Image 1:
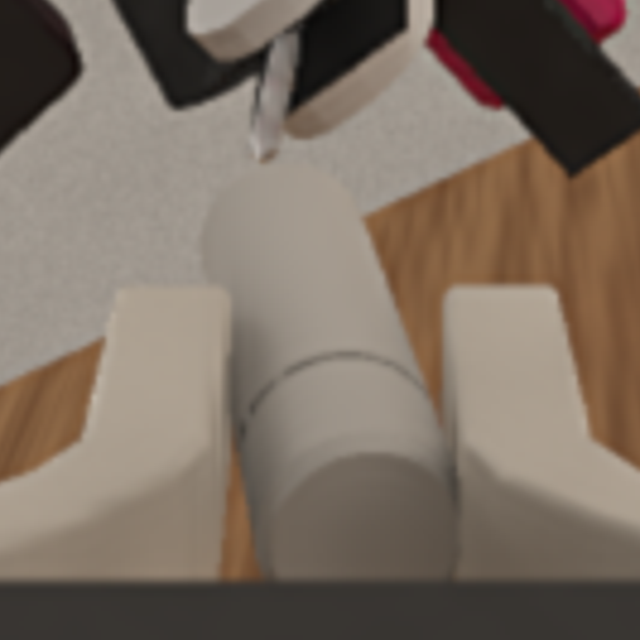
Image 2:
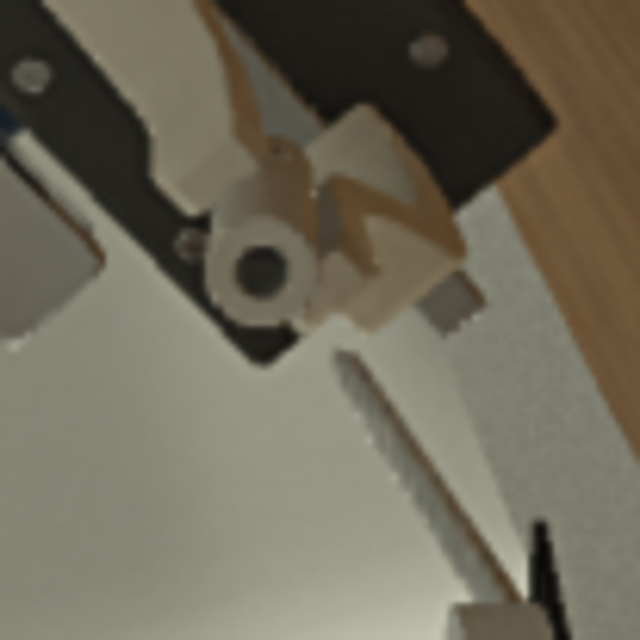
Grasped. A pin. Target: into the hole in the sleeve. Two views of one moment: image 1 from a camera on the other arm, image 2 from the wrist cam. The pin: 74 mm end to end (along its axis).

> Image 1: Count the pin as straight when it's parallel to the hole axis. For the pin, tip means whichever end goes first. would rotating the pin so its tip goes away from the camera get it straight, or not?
yes
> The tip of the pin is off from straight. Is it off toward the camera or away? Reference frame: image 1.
toward
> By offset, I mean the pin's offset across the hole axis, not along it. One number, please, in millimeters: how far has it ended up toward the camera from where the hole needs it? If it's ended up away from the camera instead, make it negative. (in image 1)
-7.0 mm
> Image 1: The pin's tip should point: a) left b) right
b
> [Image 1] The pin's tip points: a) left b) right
a
